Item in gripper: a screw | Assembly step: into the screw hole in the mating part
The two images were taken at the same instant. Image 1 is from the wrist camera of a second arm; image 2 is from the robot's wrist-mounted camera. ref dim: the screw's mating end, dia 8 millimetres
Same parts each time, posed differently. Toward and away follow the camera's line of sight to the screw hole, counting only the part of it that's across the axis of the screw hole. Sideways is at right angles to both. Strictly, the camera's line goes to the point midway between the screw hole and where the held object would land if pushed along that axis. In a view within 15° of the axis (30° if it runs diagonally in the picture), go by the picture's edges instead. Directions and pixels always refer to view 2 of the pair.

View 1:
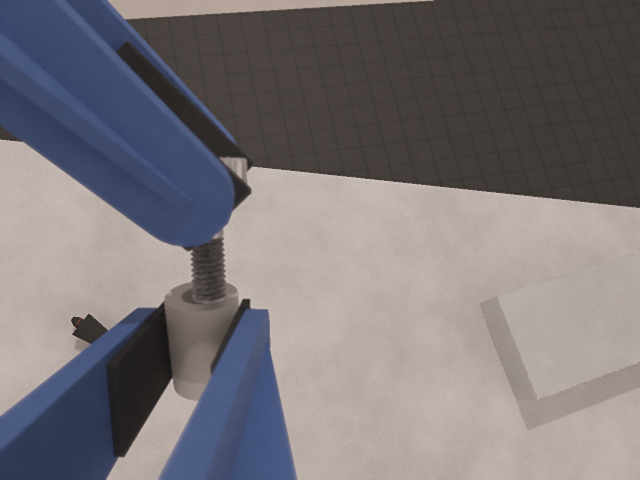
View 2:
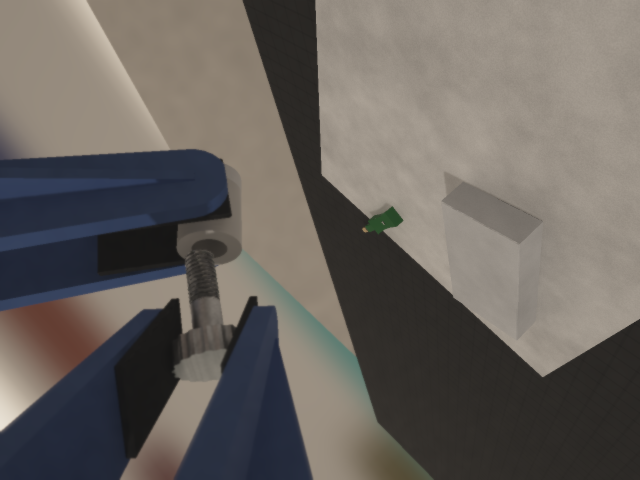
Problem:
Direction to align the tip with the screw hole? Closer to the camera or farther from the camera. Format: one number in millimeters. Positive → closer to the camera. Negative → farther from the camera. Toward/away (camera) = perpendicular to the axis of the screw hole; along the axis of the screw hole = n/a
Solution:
3.0
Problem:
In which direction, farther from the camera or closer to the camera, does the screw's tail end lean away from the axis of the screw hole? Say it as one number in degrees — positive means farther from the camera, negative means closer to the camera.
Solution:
-2
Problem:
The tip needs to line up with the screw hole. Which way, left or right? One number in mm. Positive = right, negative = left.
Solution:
2.7
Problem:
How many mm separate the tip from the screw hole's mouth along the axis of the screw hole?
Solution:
0.7 mm

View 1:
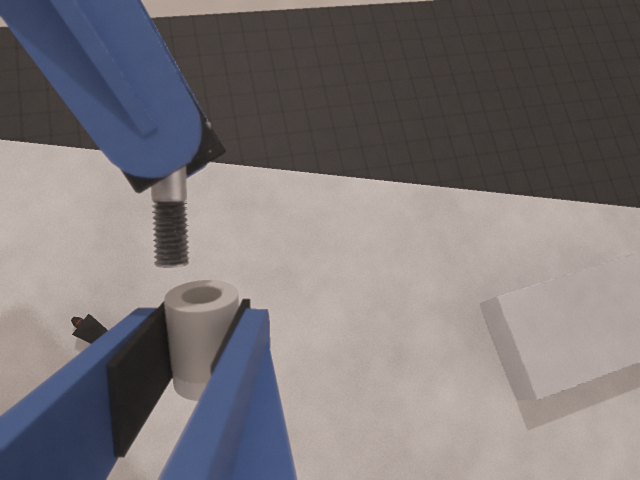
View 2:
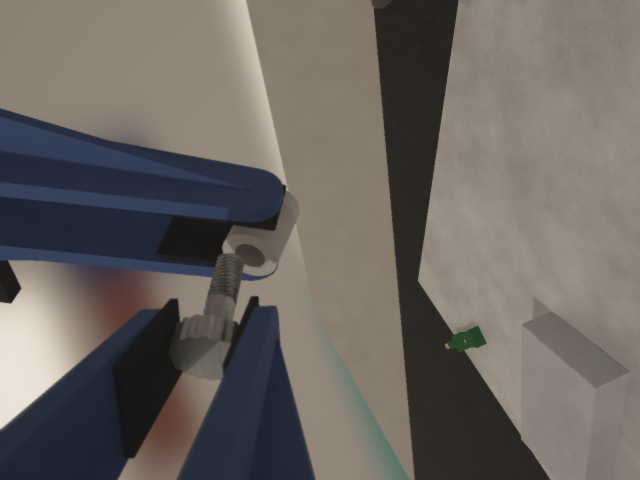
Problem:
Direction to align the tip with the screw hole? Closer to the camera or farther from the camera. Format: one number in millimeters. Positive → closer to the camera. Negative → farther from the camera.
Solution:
-4.5
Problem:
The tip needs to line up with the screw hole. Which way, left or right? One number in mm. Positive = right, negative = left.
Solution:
4.1
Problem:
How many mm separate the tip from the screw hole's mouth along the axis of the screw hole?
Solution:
8.8 mm

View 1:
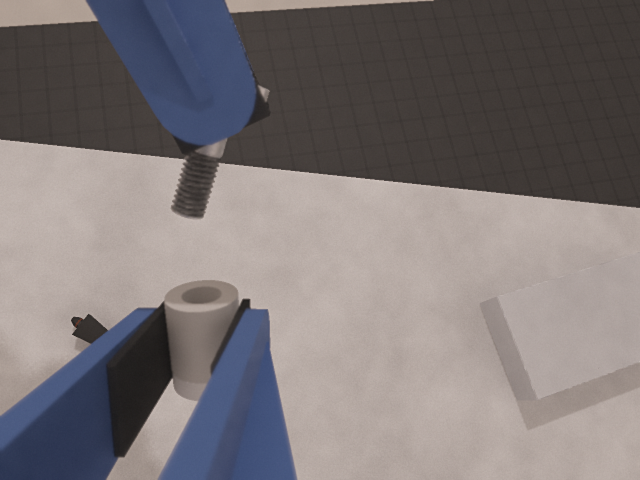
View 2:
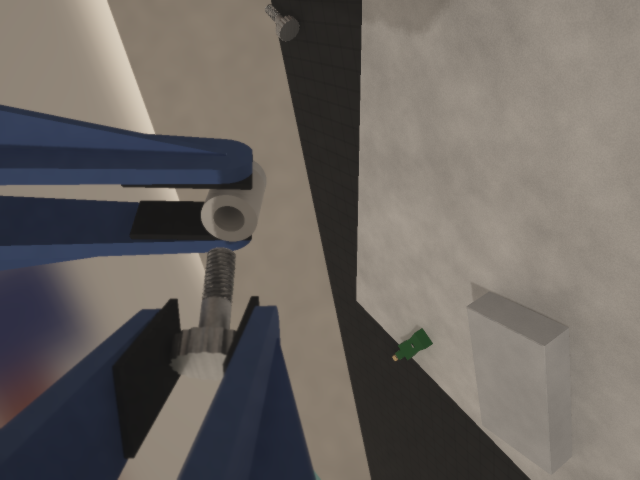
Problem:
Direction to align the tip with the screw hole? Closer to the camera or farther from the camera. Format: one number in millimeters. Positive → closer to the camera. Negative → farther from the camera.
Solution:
-2.6
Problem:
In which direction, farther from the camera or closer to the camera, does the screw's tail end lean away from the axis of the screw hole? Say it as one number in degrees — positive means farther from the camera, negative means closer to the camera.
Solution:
17
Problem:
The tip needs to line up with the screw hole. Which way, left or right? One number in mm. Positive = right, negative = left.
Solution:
-0.9
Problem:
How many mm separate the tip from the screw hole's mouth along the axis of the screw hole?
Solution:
19.9 mm

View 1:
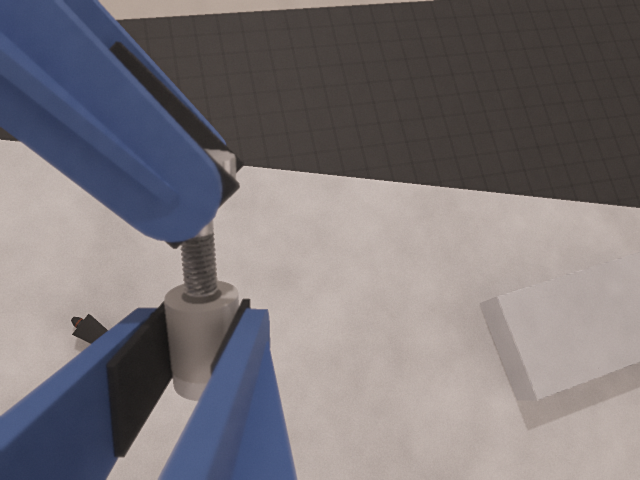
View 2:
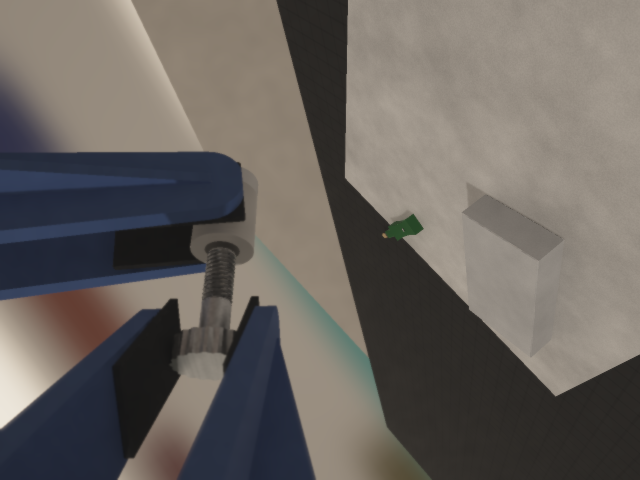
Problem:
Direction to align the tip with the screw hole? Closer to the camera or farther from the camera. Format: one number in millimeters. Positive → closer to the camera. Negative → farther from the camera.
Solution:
0.0
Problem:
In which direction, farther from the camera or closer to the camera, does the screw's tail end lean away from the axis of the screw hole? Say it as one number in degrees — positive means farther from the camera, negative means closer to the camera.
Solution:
0
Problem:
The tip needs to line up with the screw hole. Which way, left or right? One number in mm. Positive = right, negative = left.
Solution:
0.0
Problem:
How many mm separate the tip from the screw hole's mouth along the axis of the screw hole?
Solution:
1.2 mm

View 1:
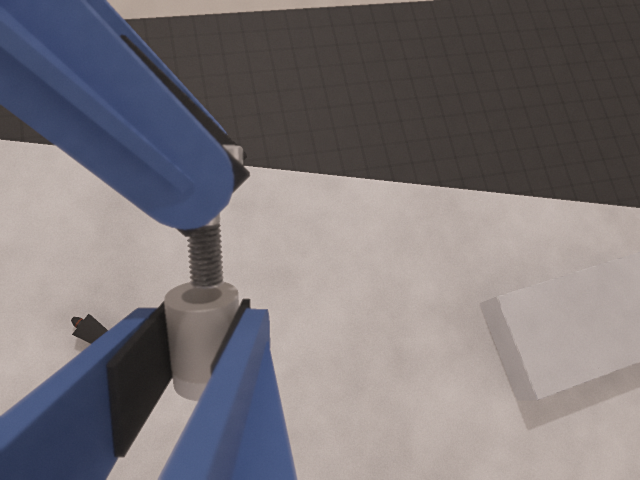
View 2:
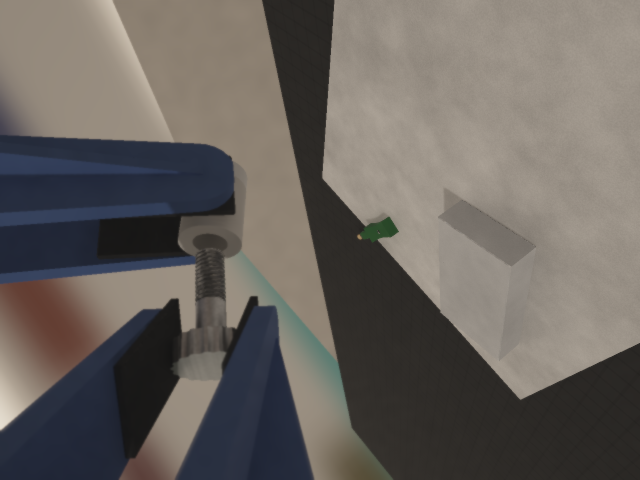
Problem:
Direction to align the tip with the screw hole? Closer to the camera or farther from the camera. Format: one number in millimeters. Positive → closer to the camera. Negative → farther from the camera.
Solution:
1.4
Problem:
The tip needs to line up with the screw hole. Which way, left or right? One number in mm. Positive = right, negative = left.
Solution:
-0.3
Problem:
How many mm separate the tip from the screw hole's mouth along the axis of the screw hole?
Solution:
2.8 mm
